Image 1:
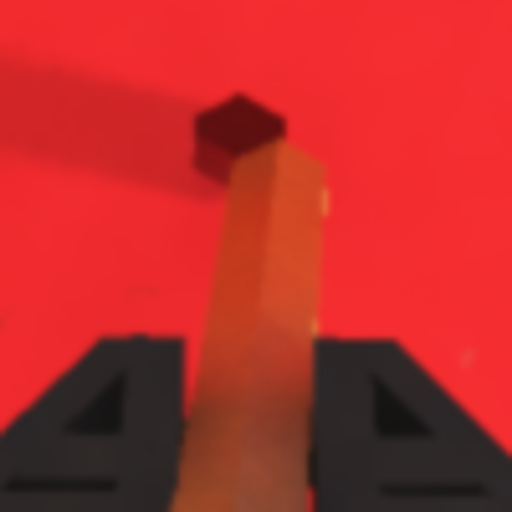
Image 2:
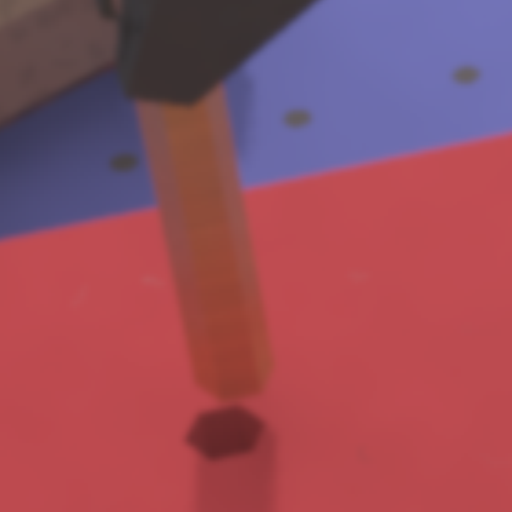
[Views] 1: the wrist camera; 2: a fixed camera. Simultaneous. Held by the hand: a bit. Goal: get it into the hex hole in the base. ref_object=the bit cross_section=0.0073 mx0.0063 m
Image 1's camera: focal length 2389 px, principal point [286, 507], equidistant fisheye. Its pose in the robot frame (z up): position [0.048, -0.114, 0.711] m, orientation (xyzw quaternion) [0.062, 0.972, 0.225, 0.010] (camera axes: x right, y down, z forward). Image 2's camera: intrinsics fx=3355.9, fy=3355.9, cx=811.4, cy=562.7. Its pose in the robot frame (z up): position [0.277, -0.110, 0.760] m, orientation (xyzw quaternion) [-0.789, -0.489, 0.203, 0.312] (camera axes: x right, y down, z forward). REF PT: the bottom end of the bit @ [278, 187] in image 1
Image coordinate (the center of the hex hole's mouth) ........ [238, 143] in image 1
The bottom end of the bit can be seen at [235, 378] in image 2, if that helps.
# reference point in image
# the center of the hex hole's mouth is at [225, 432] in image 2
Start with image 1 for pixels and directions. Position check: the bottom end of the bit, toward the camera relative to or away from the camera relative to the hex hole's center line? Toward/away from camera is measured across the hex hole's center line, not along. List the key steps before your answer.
Image 1: leading end at [278, 187], hex hole at [238, 143]
Image 2: leading end at [235, 378], hex hole at [225, 432]
Let g be the gap along the axis, d the offset away from image 1's camera, and s the offset to the right in image 1
s ≈ 2.8 mm
In image 1 it looks 2.9 mm out along the axis: 0.3 g + 0.95 d - 0.03 s = 2.9
In image 2 it looks 4.6 mm out along the axis: 0.73 g + 0.05 d + 0.68 s = 4.6
Solving: g = 3.6 mm, d = 2.0 mm
So: Away
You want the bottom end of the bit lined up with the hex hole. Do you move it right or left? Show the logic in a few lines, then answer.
Leading end at [278, 187], hex hole at [238, 143]
Gap along the axis ≈ 3.5 mm
Pushed straight in, it lands at [278, 171]
Its miss has a component of 40.0 px right
Scale that way ≈ 14.17 px/mm
Offset = 40.0 / 14.17 = 2.8 mm
So: Left
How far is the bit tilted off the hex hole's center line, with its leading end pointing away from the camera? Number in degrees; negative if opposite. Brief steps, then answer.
If it were straight, the bit would be seen about 18° from end-on
It's seen about 18° from end-on
Its rear end leans 18 - 18 = 0°
So: 0
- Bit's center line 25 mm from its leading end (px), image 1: [264, 315]
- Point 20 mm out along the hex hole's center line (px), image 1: [235, 238]
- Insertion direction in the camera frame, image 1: [-0.01, -0.44, 0.90]
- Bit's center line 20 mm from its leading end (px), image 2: [203, 215]
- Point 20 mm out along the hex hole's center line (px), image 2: [192, 265]
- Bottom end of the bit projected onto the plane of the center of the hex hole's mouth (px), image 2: [240, 406]
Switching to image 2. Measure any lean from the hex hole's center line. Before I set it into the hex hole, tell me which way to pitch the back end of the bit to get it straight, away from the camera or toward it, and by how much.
Away from the camera by 2°
